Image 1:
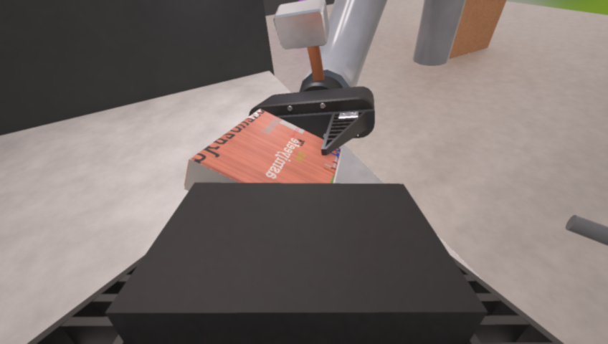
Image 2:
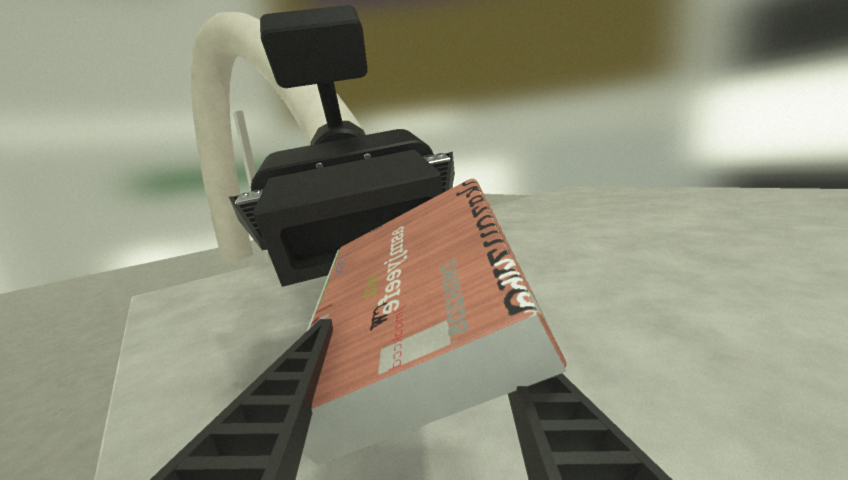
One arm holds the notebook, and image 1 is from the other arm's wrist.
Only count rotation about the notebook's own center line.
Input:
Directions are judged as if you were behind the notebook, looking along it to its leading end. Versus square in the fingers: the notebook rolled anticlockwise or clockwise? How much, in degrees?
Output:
30 degrees anticlockwise
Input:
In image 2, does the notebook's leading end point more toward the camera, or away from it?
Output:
away
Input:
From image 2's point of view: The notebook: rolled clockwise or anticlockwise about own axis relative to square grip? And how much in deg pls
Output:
30 degrees anticlockwise
